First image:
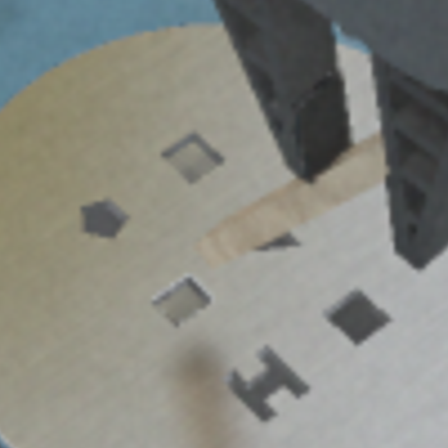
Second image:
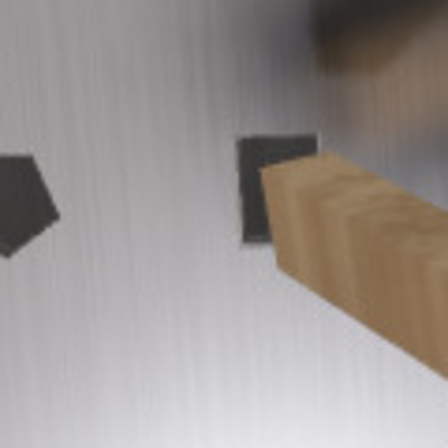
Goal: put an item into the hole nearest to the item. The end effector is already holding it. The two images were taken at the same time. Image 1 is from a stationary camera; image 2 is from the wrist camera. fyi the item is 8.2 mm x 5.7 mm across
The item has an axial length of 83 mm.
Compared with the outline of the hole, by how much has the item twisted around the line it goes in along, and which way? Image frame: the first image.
Anticlockwise, 6°.
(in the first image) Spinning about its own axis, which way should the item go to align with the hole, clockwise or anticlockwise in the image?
It should go clockwise.
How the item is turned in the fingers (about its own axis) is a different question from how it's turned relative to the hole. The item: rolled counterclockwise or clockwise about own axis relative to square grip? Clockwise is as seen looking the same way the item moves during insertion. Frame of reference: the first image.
Counterclockwise
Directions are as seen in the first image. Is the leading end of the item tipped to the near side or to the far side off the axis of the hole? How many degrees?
Far side, 18 deg
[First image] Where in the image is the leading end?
[218, 244]
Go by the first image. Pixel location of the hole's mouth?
[182, 299]
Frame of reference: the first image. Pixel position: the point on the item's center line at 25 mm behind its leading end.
[269, 217]
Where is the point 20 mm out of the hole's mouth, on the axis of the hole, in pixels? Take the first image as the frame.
[192, 242]
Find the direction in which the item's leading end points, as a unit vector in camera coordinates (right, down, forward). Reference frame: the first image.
[-0.22, 0.23, 0.95]
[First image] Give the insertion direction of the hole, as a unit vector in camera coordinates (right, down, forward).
[0.01, 0.57, 0.82]
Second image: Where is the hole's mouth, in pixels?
[279, 191]
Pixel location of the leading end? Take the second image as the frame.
[302, 209]
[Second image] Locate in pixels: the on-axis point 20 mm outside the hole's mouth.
[260, 248]
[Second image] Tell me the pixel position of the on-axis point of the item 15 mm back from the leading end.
[380, 255]
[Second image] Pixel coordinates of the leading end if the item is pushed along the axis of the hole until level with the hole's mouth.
[318, 155]
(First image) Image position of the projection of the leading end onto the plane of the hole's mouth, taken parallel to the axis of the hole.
[207, 303]
